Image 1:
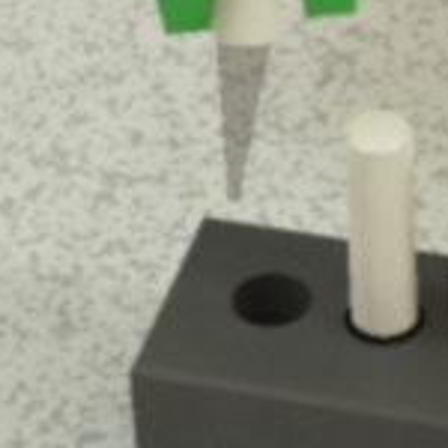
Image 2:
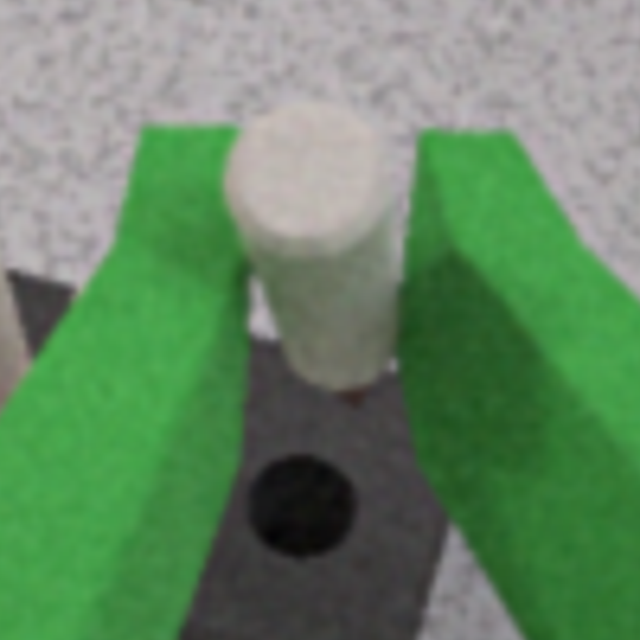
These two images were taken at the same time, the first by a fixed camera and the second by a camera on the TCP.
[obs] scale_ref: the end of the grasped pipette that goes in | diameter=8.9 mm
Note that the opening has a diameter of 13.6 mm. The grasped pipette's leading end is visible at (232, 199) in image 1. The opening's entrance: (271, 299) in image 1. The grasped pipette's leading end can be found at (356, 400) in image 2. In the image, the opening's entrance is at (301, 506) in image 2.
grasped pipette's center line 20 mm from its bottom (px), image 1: (240, 88)
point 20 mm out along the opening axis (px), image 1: (265, 208)
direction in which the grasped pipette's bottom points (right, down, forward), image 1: [-0.06, 0.91, 0.41]
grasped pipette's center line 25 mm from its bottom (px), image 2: (344, 344)
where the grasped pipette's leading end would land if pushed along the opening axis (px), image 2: (343, 485)
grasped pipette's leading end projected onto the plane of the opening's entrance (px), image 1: (240, 311)

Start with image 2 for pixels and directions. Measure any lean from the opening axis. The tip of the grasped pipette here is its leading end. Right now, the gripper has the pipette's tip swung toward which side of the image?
Right

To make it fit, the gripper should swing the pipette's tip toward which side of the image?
Left

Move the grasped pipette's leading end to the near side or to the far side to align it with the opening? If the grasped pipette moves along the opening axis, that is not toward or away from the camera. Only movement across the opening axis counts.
near side

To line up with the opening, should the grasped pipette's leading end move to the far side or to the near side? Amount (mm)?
near side, 3.3 mm

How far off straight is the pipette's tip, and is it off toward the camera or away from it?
14°, away from the camera

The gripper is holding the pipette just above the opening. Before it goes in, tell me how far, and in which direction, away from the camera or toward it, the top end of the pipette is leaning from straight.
14 degrees, toward the camera

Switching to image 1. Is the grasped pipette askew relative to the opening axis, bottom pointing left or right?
left

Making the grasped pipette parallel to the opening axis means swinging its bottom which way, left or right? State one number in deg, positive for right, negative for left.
7

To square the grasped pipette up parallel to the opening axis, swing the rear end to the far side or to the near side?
near side

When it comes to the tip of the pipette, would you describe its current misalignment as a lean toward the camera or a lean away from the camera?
Toward

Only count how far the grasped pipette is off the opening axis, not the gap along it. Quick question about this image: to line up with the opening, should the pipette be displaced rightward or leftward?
It should be displaced rightward.

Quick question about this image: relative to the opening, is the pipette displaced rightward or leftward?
It's displaced leftward.
